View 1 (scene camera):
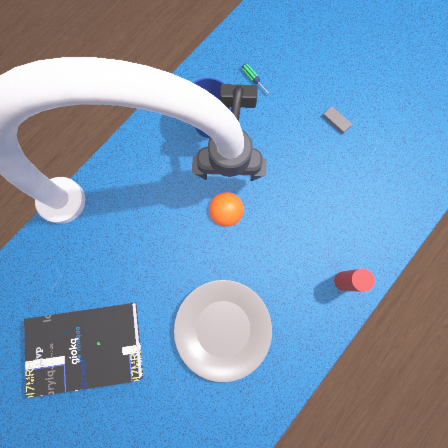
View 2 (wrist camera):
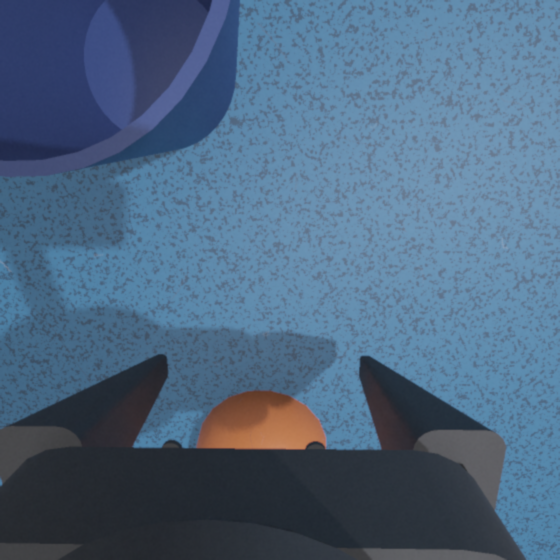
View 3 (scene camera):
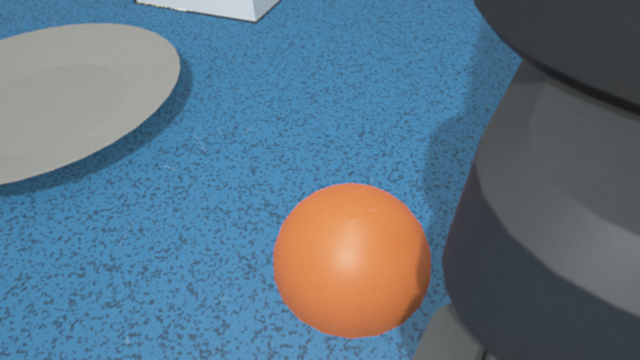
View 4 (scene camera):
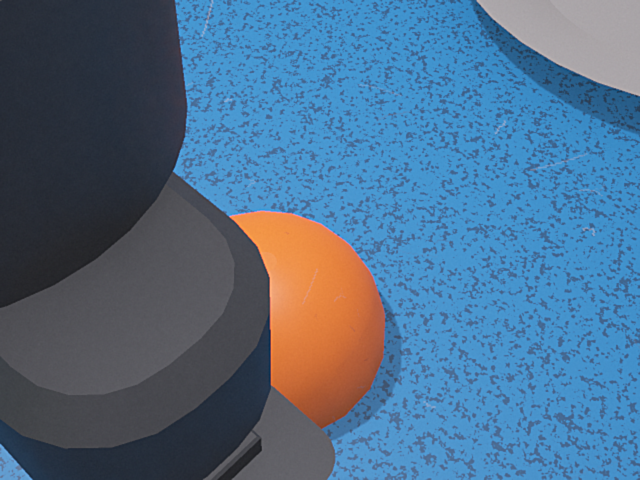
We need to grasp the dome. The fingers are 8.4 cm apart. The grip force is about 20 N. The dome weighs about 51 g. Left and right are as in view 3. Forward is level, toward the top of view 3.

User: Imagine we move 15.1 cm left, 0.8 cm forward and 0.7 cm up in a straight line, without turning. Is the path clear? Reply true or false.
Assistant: false
